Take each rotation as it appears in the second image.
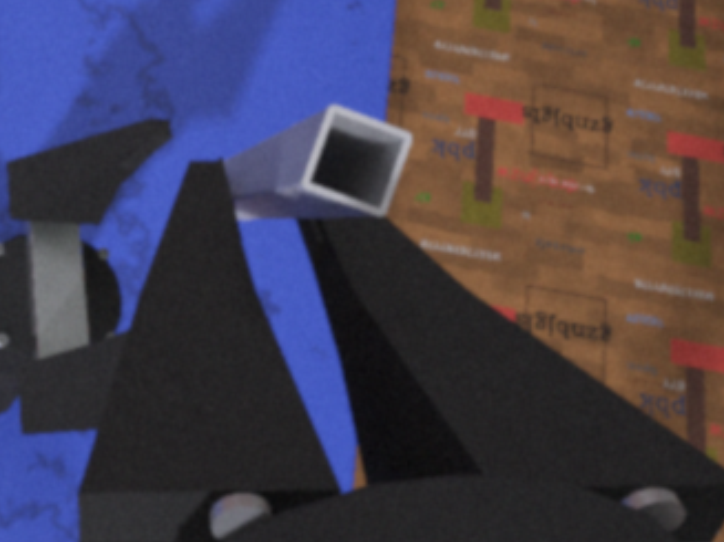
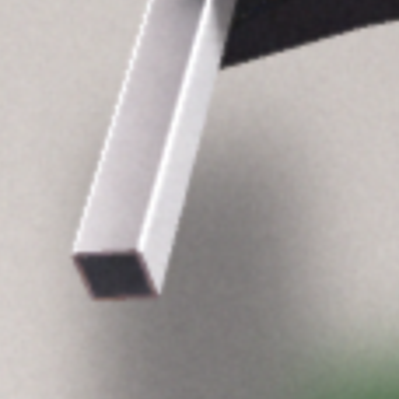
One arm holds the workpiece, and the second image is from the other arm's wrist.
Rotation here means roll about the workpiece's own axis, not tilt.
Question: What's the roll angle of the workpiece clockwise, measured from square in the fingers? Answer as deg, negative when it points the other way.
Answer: -21
